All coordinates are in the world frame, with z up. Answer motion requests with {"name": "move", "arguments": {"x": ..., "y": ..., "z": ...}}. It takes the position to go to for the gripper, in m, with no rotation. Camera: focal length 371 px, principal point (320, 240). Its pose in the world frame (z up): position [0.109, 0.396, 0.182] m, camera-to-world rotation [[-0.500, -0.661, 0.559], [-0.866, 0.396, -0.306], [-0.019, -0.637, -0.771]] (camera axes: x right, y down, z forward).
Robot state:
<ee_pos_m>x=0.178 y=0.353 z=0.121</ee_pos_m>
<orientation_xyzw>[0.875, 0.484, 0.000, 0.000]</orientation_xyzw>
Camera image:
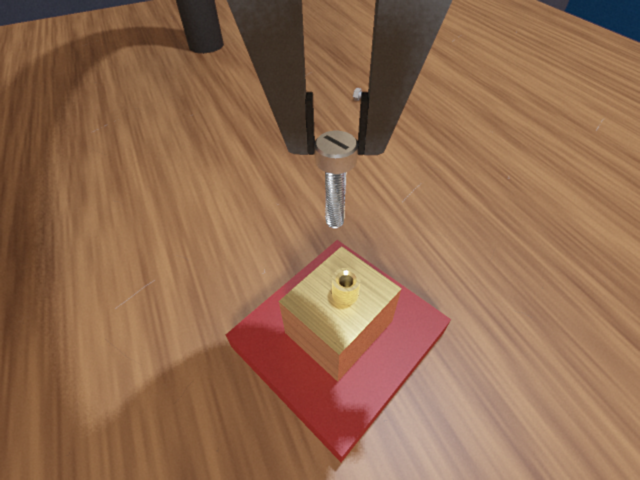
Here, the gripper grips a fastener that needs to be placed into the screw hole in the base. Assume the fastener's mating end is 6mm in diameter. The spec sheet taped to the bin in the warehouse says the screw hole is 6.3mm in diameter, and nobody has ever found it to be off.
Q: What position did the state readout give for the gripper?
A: x=0.178 y=0.353 z=0.121

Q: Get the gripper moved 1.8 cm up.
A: {"name": "move", "arguments": {"x": 0.178, "y": 0.353, "z": 0.139}}

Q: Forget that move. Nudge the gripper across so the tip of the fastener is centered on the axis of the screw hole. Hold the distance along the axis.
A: {"name": "move", "arguments": {"x": 0.179, "y": 0.347, "z": 0.121}}
